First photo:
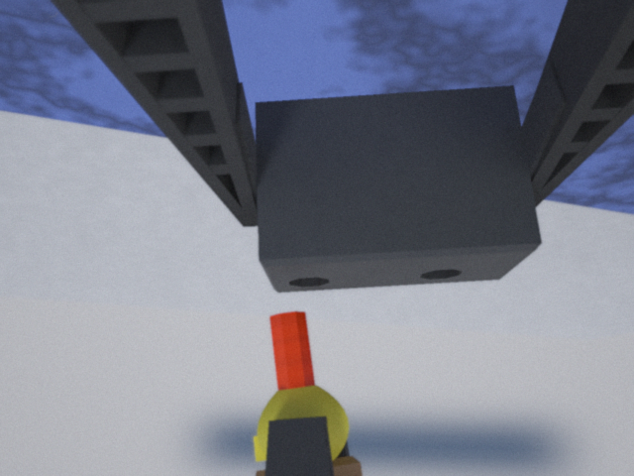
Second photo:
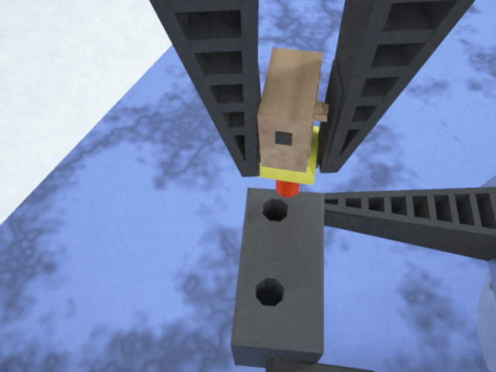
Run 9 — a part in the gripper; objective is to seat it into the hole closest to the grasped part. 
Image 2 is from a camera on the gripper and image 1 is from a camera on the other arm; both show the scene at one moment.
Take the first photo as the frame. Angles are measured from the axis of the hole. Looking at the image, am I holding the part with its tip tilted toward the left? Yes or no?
Yes
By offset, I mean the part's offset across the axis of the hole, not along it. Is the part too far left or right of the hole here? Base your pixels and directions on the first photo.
left
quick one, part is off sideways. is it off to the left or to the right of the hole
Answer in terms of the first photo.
to the left
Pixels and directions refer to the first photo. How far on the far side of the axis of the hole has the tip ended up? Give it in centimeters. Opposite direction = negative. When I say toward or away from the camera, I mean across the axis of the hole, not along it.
-0.28
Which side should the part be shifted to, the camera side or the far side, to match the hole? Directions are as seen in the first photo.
The far side, 2.8 mm.
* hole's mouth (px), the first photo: (309, 282)
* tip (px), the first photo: (287, 314)
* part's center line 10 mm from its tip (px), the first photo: (294, 370)
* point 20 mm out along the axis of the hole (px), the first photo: (314, 392)
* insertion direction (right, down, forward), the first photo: [-0.05, -0.95, 0.30]
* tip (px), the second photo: (287, 187)
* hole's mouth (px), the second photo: (275, 209)
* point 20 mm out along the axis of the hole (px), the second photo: (278, 172)
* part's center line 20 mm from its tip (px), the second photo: (288, 151)
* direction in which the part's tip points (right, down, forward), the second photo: [0.07, 0.45, 0.89]
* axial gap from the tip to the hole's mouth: 0.64 cm
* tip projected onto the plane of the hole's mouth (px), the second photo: (286, 198)
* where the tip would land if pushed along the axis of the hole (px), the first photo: (286, 279)
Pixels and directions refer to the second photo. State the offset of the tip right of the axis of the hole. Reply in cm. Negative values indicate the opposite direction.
+0.29
